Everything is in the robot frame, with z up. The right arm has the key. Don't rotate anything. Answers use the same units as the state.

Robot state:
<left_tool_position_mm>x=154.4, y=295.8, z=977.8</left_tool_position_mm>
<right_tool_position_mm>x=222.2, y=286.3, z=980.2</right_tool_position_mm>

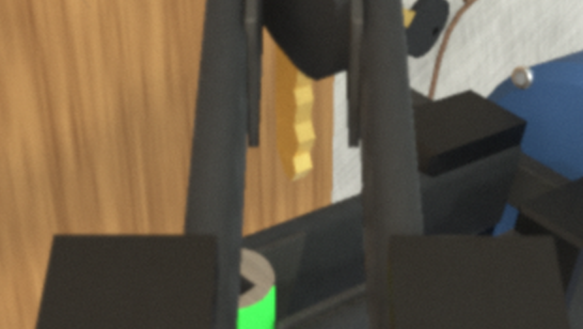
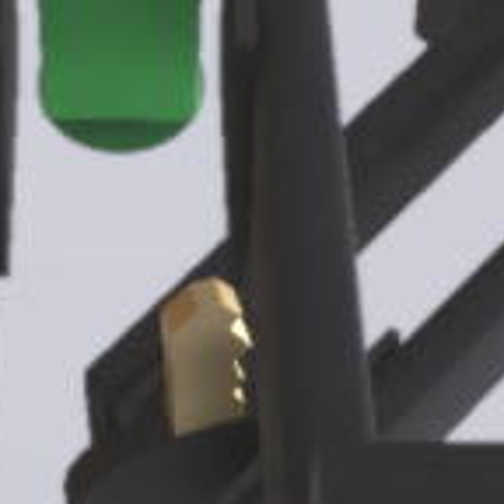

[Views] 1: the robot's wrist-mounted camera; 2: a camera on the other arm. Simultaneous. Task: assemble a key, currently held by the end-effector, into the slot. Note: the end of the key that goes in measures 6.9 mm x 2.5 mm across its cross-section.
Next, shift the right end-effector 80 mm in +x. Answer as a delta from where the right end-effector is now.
x=80.0, y=0.0, z=0.0
